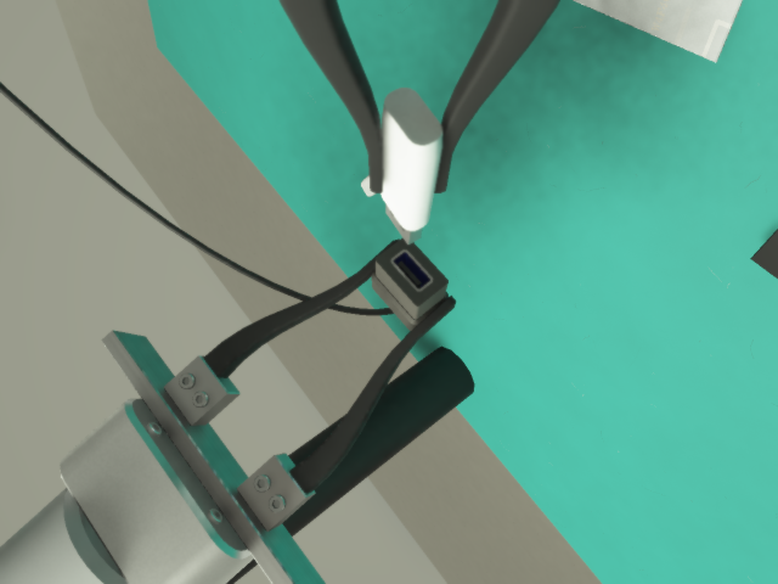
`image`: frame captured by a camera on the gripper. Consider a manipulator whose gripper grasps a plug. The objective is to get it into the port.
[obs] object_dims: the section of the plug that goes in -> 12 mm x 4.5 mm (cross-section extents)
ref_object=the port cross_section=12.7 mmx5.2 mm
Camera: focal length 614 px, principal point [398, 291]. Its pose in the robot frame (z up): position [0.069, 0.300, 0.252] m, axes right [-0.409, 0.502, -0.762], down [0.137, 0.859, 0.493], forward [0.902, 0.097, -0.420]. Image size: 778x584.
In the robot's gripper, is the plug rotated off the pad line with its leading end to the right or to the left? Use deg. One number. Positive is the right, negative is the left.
-1

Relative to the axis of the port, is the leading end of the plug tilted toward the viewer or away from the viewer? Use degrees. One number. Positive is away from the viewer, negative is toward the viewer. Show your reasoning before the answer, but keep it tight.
Leading end at [403, 225]
50 mm back along its center line: [412, 119]
If it were straight, that would be at [410, 117]
The difference has a component of 2.2 px toward the viewer
At about 4.06 px/mm, that's 2.2 / 4.06 = 0.5 mm
Its rear end leans asin(0.5 / 50) = 1° that way, so its leading end points away from the viewer
Final answer: +1

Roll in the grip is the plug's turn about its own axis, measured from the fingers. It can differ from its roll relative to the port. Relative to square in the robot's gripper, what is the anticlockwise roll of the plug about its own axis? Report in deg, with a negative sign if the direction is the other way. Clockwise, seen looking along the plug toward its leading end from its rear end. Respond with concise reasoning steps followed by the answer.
Across its leading end, its midline runs from [396, 228] to [410, 221]
Square in the fingers, that would run from [395, 225] to [411, 225]
So it's rolled about 32° anticlockwise
Final answer: +32

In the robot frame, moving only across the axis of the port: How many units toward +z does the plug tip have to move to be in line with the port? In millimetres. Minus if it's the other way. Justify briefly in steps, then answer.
Move to the right ≈ 3.7 mm, along [-0.40, 0.58, -0.71]
Move away from the viewer ≈ -4.8 mm, along [0.15, -0.72, -0.67]
z: 3.7 × -0.71 + -4.8 × -0.67 = 0.6 mm
Final answer: +0.6

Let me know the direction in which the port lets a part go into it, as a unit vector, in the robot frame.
[0.90, 0.38, -0.21]

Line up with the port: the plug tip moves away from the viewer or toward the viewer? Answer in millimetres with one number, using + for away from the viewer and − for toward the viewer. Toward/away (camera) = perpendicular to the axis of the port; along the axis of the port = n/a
-4.8

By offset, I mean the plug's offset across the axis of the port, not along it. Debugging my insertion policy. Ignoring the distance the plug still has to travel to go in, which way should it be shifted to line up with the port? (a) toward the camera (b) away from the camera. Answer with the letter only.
a

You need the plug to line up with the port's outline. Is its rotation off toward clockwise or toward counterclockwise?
It's off toward clockwise.

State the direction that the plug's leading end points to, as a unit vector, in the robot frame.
[0.91, 0.36, -0.21]

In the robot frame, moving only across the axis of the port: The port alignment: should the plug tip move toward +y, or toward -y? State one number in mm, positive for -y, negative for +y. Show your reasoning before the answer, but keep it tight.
Move to the right ≈ 3.7 mm, along [-0.40, 0.58, -0.71]
Move away from the viewer ≈ -4.8 mm, along [0.15, -0.72, -0.67]
y: 3.7 × 0.58 + -4.8 × -0.72 = 5.6 mm
Final answer: -5.6

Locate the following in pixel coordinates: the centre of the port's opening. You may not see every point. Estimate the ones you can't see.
[411, 270]

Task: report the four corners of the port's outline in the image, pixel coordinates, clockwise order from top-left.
[392, 260], [405, 251], [431, 280], [418, 290]

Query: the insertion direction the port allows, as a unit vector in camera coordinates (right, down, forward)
[-0.02, 0.35, 0.94]

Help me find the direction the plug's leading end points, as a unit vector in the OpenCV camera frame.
[-0.03, 0.33, 0.94]

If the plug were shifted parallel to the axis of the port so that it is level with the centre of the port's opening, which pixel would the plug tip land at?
[401, 255]
